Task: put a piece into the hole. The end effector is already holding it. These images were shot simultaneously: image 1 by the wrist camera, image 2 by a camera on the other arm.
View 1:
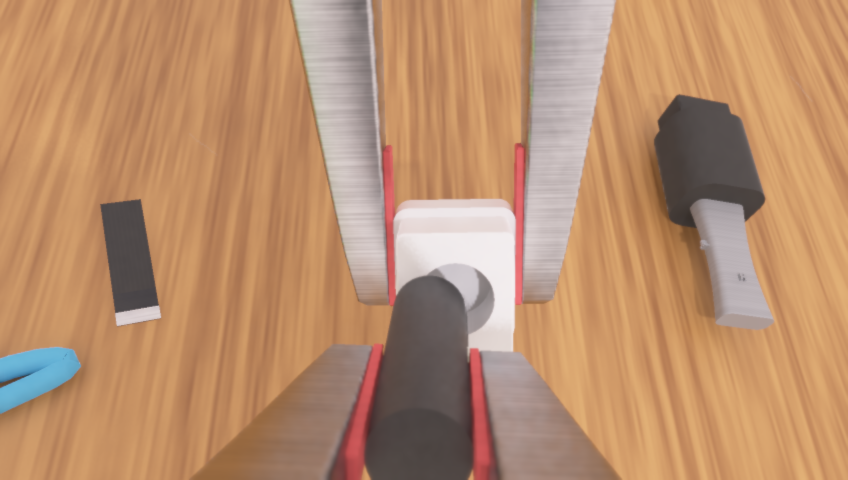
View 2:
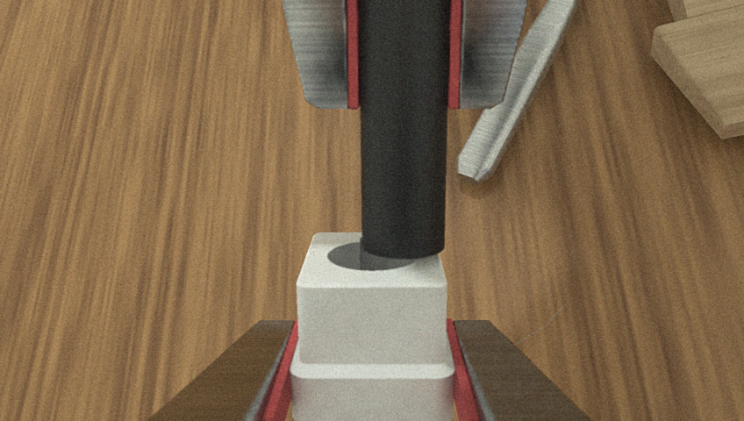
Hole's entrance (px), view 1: (455, 300)
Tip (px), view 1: (429, 309)
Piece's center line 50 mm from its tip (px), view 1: (419, 454)
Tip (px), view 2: (403, 245)
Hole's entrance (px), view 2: (372, 254)
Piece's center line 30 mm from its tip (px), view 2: (404, 63)
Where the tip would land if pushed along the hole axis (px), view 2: (403, 252)
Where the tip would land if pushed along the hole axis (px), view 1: (429, 307)

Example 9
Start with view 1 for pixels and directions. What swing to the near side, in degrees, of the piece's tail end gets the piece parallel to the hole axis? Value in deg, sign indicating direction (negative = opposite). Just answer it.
0

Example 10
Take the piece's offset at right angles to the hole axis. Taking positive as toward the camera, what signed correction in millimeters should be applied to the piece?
+2 mm

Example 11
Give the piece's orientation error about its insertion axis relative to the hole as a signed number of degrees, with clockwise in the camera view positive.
3°

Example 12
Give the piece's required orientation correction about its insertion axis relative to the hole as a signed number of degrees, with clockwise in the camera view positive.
-3°

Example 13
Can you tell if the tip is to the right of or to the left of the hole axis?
Left

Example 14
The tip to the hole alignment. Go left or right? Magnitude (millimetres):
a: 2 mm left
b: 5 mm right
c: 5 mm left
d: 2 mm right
b

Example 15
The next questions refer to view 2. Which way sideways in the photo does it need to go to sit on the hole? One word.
left

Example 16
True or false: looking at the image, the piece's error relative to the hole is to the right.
True
